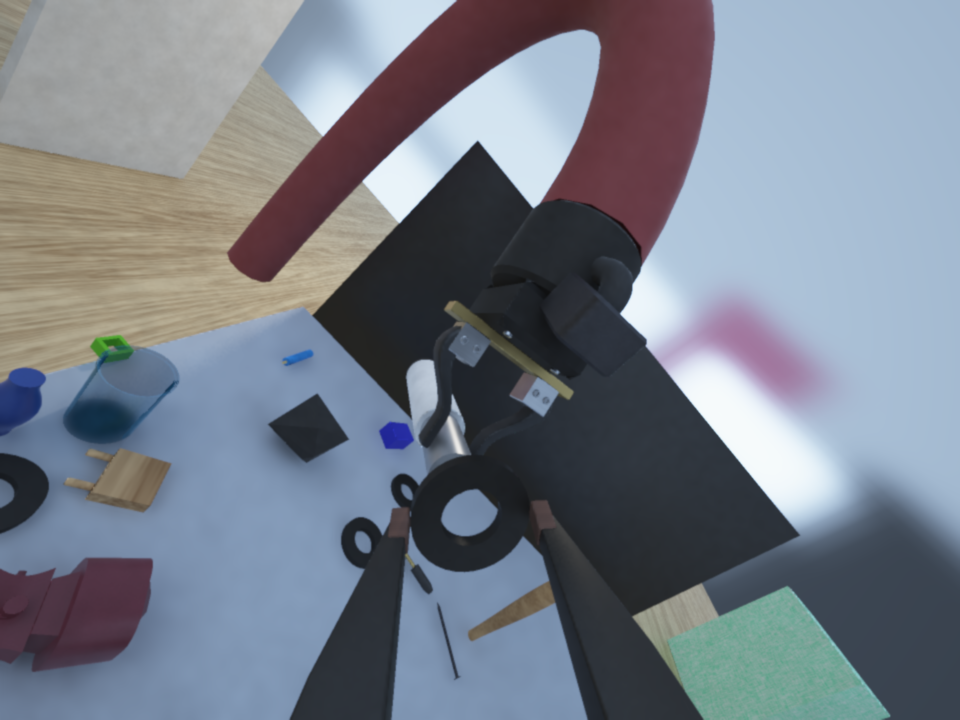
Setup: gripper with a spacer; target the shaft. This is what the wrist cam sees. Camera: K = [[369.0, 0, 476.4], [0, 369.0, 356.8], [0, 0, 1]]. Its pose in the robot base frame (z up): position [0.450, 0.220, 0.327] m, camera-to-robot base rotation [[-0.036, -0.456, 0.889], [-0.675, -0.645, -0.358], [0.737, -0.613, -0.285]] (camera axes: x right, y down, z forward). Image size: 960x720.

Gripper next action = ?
Tilt the spacer's back end 7° to the far side, pivoting on its leading end. Move the spacer 3.0 mm left and 4.5 mm to the near side. Then push it straight on.

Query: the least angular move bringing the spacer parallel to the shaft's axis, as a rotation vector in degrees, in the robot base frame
[1, -3, 5]

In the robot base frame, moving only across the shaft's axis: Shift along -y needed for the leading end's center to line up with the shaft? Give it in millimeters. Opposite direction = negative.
-5.4
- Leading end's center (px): (469, 509)
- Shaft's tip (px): (452, 475)
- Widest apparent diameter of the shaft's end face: 50 px
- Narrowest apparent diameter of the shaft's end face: 41 px
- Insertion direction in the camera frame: [-0.22, -0.28, 0.93]
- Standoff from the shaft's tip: 21.4 mm
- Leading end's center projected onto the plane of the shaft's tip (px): (460, 480)
